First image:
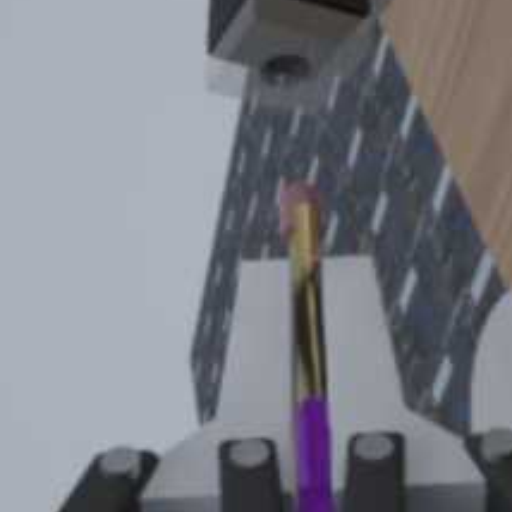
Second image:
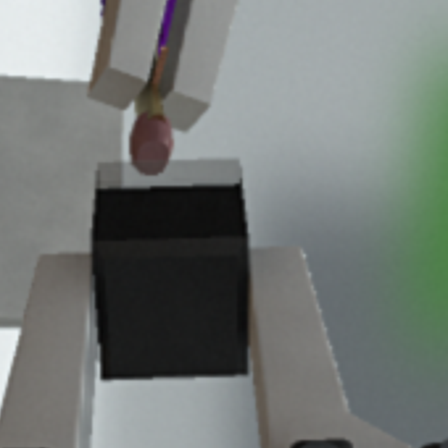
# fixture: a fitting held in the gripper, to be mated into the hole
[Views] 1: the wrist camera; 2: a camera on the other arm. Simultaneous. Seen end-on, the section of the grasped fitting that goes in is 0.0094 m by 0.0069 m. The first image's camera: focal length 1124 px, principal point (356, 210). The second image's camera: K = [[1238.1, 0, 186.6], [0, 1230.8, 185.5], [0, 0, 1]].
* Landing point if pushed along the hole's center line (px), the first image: (301, 75)
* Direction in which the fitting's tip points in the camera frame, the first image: [-0.09, -0.88, 0.47]
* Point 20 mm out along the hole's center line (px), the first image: (283, 173)
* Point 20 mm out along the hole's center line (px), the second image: (169, 165)

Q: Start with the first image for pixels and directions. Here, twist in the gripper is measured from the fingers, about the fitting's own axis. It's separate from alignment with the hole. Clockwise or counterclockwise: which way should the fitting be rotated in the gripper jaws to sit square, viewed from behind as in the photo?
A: Counterclockwise
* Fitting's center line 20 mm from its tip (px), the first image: (307, 304)
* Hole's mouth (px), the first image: (285, 71)
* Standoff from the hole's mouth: 23 mm
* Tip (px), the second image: (152, 158)
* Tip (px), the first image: (299, 193)
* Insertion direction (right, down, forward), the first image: [-0.01, -0.90, 0.44]

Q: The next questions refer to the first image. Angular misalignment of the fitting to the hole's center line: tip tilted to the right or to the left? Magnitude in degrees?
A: 4 degrees left

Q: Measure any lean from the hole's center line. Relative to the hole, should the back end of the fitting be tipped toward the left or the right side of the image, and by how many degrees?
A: Toward the left side, 4 degrees

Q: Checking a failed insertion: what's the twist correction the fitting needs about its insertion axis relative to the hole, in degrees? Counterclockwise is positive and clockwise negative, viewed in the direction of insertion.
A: -17°

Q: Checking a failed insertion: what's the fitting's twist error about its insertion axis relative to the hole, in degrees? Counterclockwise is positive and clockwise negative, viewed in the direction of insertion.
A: 17°

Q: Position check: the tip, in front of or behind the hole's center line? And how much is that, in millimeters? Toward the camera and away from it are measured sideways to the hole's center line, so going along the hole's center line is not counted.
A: 1 mm behind

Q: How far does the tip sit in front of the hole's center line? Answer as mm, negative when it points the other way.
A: -1
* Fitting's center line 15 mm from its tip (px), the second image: (148, 114)
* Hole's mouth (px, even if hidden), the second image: (170, 227)

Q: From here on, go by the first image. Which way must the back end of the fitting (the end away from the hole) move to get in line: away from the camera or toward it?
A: Away from the camera

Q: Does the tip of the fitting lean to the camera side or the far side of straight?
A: It leans to the far side, by 3°.
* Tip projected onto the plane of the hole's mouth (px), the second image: (151, 228)
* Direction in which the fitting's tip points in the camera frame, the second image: [0.07, 0.55, -0.83]

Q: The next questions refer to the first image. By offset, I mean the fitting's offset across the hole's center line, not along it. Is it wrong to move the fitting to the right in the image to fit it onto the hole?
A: Yes

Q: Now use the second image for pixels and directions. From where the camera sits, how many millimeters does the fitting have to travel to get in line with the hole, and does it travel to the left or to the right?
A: 3 mm, to the right

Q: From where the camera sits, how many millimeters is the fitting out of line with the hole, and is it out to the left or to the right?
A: 3 mm, to the left
